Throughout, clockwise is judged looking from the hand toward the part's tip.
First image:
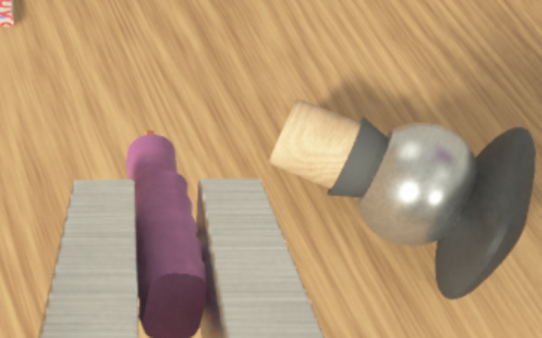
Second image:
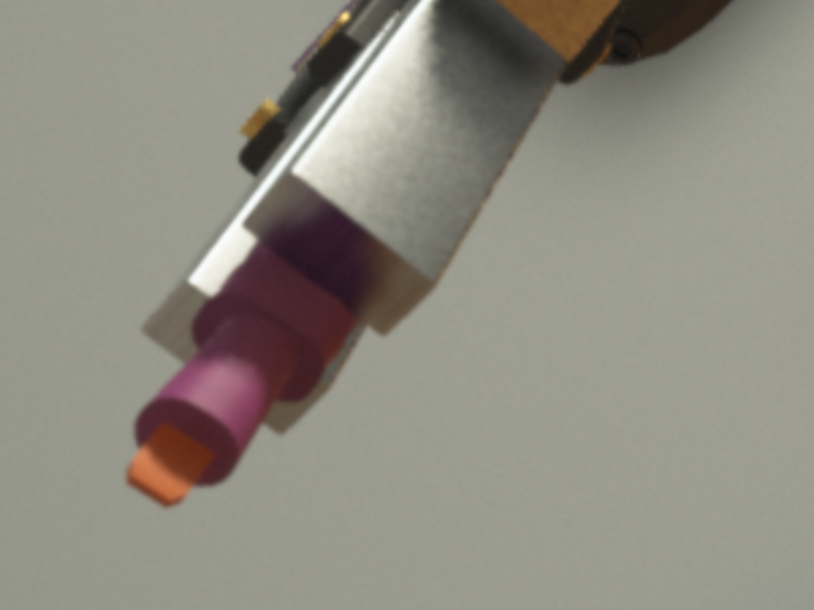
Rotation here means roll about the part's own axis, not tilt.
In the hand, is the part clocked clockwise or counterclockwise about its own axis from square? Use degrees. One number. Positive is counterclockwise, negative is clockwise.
-8
